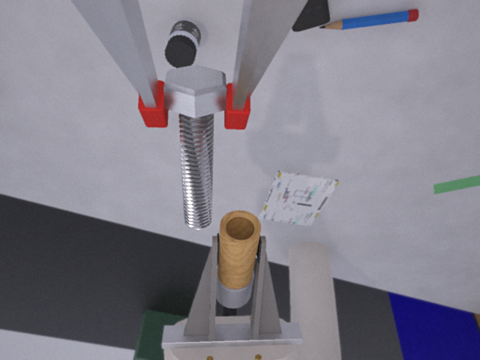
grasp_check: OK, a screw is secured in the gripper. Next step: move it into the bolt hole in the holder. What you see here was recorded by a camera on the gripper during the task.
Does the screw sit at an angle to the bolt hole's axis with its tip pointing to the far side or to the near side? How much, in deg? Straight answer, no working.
3.7° to the near side
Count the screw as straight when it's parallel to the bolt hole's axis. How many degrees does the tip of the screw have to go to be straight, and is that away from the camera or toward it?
3.7°, away from the camera
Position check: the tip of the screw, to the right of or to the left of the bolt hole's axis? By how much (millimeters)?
25.0 mm left
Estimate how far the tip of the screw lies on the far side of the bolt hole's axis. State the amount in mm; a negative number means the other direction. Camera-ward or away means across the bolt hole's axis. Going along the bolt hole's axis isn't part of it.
-5.6
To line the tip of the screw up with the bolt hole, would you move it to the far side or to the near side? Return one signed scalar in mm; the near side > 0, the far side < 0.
-5.6
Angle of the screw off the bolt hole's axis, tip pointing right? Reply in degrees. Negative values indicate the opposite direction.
0.4
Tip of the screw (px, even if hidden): (198, 219)
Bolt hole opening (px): (240, 226)
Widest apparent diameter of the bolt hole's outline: 29 px
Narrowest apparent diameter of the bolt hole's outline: 23 px
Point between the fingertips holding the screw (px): (196, 115)
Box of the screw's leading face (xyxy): [185, 210, 210, 229]
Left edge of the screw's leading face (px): (185, 219)
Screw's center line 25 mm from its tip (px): (197, 187)
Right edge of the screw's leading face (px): (210, 220)
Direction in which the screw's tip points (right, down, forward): [-0.06, 0.77, 0.63]
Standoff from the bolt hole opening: 10.9 mm
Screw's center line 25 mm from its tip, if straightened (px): (197, 189)
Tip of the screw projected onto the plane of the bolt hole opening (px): (198, 231)
